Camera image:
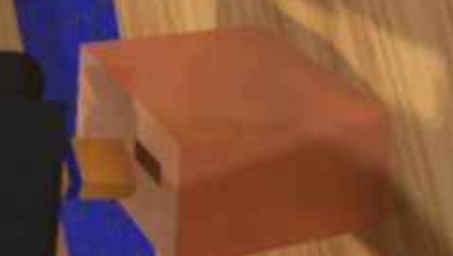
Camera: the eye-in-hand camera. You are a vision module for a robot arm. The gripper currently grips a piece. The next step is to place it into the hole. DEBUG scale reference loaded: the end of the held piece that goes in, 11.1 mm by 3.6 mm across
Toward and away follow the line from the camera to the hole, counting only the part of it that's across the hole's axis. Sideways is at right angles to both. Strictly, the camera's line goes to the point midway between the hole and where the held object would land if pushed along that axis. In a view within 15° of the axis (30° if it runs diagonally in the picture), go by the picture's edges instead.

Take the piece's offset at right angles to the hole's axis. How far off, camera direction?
4 mm too far from the camera.
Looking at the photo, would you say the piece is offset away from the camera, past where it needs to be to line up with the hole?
Yes
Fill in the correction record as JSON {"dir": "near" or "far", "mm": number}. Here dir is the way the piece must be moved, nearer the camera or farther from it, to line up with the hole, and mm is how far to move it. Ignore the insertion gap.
{"dir": "near", "mm": 4}
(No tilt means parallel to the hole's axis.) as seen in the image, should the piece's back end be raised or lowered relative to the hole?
it should be lowered.
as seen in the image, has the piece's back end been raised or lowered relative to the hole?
it's been raised.
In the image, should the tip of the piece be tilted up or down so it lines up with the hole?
up
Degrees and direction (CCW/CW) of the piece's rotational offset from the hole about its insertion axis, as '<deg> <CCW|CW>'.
17 CW
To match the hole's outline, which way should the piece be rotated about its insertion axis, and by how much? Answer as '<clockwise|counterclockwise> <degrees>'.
counterclockwise 17
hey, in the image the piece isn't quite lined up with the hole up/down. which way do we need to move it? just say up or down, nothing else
up
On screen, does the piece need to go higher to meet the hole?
Yes
